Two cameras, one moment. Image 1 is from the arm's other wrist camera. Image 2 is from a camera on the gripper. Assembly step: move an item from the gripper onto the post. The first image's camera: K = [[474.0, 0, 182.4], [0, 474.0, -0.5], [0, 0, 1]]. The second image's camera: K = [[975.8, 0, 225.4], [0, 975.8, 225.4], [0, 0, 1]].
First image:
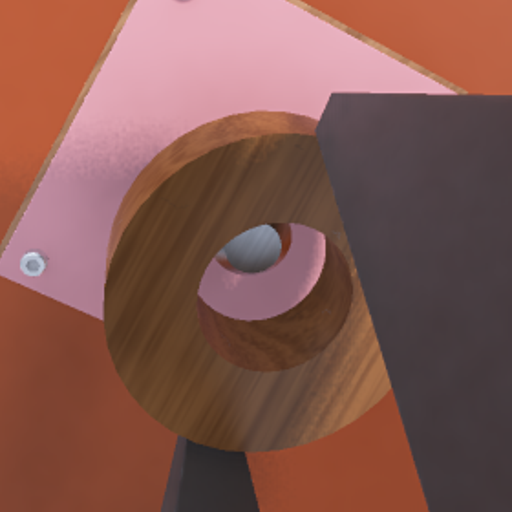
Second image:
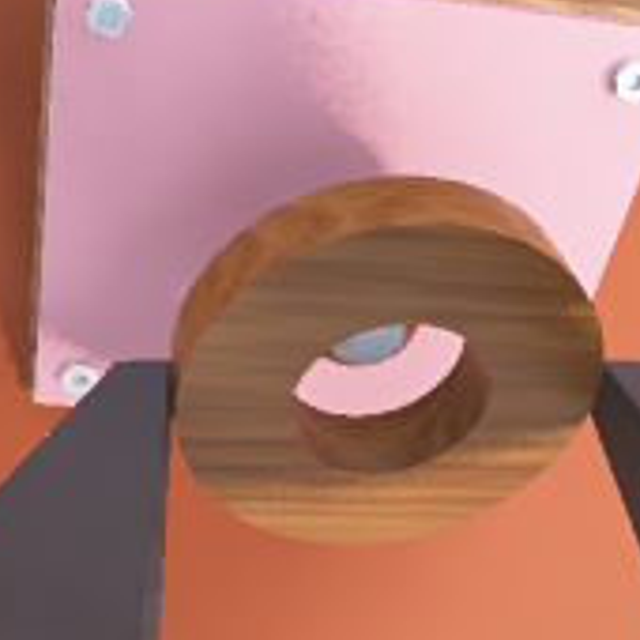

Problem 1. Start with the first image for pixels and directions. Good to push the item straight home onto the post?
No. Tilt the item's back end 5.0 deg left, pivoting on its leading end. Then guide it straight on.
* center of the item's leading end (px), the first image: (258, 255)
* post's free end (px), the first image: (253, 247)
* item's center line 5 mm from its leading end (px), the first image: (268, 280)
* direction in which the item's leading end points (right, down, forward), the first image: [-0.11, -0.11, 0.99]
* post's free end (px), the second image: (365, 333)
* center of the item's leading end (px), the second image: (371, 346)
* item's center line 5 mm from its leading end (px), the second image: (383, 381)
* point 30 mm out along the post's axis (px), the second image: (426, 574)
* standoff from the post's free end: 2.0 mm
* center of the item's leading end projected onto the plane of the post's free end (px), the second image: (368, 334)
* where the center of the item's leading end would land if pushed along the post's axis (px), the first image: (255, 245)
